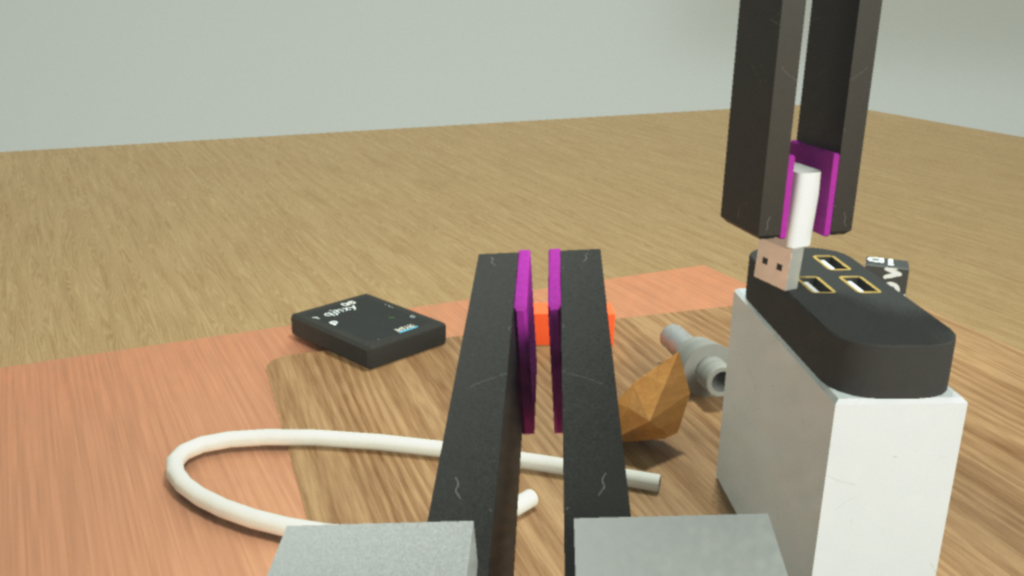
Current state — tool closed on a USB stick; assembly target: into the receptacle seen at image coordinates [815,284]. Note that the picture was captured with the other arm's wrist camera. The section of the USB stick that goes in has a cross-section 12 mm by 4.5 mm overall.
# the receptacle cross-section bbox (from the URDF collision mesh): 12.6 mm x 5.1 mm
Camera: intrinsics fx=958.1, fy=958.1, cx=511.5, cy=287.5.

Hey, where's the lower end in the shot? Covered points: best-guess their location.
(774, 282)
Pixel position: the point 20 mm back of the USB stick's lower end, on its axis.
(786, 211)
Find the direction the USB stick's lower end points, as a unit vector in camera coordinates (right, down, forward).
[-0.05, 0.93, 0.36]
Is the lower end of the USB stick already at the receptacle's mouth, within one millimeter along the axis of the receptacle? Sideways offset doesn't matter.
Yes
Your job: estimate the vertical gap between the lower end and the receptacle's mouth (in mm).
0.5
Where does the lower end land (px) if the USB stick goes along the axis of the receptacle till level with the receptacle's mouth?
(774, 284)
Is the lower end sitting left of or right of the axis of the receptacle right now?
Left
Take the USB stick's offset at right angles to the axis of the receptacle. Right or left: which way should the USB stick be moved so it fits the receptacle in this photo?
right
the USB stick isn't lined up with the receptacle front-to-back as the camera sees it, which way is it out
forward, toward the camera
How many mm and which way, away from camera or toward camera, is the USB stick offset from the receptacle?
3.9 mm toward the camera.
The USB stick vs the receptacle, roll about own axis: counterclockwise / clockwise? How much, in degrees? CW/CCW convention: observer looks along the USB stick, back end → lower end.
27° counterclockwise
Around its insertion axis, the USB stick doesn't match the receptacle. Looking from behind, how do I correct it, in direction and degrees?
Clockwise by 27°
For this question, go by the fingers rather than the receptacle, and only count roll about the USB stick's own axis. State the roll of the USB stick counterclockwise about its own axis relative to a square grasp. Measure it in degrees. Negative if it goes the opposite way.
+15
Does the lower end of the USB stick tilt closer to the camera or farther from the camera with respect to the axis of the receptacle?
Farther
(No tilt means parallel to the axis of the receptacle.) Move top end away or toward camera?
away
